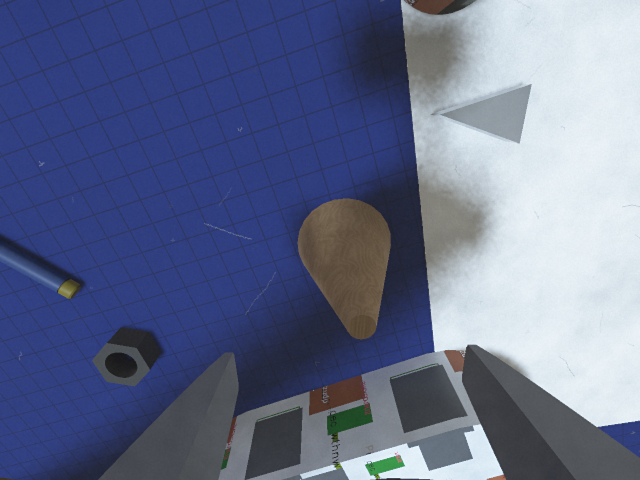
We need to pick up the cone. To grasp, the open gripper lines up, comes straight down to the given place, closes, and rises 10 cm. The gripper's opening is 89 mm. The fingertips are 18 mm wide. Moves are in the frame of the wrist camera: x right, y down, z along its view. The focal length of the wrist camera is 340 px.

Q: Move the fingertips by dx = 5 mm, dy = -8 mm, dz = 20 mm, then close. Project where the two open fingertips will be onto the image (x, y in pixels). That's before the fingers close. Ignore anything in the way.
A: [258, 335] and [456, 329]

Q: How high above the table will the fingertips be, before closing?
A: 108 mm

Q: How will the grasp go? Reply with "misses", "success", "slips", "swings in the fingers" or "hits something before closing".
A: misses

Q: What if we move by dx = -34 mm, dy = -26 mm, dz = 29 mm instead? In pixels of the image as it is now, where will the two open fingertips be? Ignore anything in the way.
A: [179, 291] and [366, 285]

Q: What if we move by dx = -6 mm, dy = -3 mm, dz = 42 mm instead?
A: [245, 332] and [418, 326]
